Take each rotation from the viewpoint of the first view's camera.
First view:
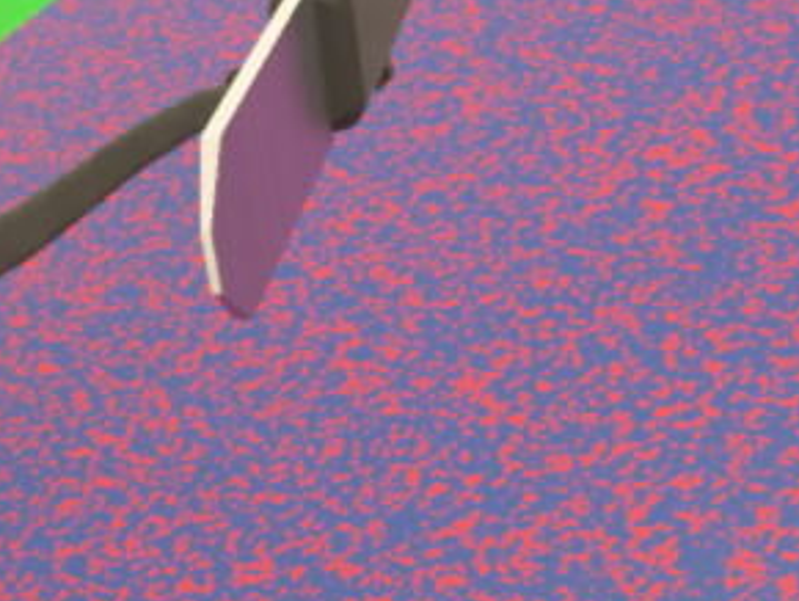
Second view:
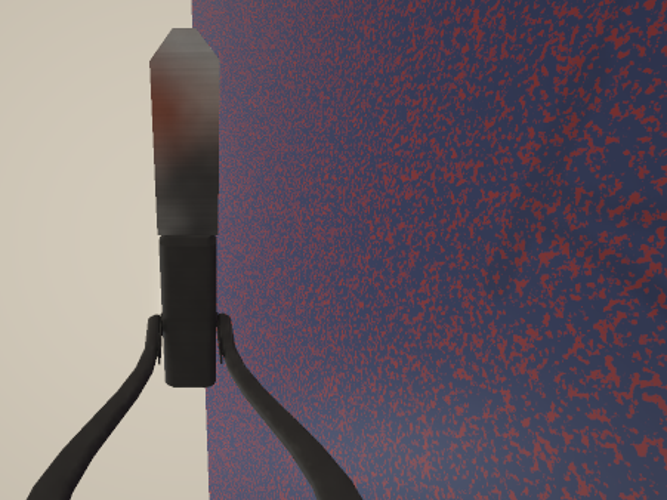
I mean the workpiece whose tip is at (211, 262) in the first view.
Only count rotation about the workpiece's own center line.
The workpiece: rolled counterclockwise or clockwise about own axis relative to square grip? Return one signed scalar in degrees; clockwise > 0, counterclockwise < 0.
3
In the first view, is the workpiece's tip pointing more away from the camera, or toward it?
toward
